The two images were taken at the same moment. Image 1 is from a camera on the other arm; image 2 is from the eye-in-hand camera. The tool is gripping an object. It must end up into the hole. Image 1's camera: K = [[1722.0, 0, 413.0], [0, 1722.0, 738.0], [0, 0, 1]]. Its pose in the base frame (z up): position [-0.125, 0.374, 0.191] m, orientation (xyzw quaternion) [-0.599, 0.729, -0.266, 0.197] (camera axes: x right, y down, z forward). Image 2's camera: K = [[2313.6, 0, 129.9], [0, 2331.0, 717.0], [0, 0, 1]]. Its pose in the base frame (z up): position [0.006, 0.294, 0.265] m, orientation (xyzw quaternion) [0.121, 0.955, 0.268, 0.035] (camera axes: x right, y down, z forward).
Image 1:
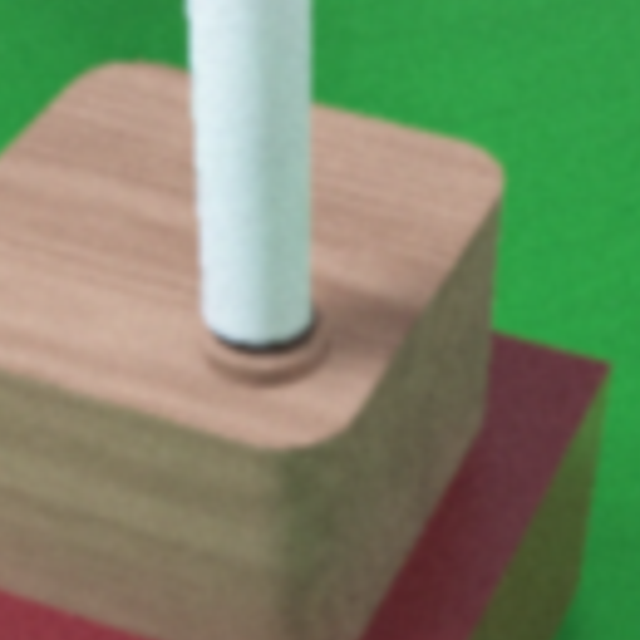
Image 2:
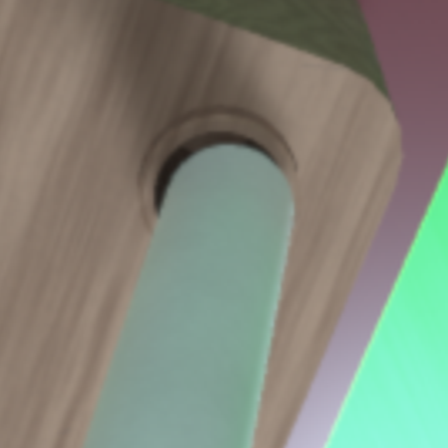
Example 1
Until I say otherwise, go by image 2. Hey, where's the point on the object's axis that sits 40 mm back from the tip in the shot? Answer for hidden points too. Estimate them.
(178, 406)
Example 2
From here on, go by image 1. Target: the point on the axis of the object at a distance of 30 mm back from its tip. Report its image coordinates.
(250, 10)
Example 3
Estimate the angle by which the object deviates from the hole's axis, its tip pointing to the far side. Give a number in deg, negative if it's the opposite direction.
-7
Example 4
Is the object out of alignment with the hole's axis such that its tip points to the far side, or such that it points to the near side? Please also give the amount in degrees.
Near side, 7°
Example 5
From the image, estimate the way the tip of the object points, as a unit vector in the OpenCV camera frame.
[-0.04, 0.71, 0.70]
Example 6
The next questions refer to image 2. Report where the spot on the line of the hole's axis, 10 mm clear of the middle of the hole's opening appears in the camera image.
(223, 238)
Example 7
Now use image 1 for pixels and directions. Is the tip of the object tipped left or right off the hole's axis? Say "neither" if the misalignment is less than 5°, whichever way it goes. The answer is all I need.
neither
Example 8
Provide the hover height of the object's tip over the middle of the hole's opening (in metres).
0.0018 m
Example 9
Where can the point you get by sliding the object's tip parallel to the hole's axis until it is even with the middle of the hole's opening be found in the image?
(259, 327)
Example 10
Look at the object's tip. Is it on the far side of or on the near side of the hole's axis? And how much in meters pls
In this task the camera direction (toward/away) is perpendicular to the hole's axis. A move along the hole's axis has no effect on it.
Near side, 0.0007 m
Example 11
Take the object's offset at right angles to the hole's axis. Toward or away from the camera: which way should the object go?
Away from the camera
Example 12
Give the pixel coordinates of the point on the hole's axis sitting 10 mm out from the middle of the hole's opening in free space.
(260, 239)
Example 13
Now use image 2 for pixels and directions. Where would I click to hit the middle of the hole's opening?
(219, 196)
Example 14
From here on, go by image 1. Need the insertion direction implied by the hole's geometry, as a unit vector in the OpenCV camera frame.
[-0.03, 0.62, 0.78]
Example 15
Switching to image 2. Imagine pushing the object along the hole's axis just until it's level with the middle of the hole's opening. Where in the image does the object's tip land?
(228, 201)
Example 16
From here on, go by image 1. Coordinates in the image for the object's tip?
(258, 313)
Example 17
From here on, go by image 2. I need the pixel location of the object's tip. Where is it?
(229, 208)
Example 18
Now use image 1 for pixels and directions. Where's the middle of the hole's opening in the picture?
(264, 323)
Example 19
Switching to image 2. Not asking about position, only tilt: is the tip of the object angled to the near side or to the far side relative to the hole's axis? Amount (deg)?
Far side, 1°
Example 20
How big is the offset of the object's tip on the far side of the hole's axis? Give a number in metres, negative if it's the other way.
0.0005
